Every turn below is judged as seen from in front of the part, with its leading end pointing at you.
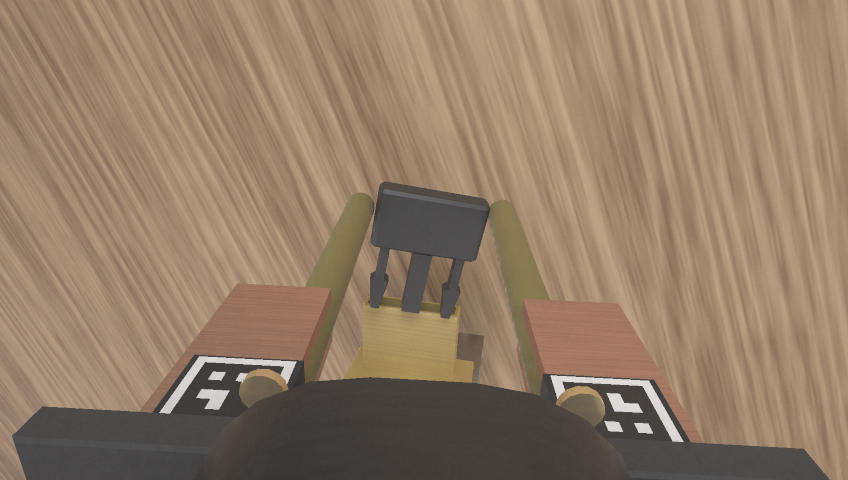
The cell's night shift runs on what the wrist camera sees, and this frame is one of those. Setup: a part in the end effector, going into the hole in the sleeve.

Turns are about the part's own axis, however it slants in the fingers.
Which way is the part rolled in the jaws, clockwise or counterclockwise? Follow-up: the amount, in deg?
clockwise, 3°
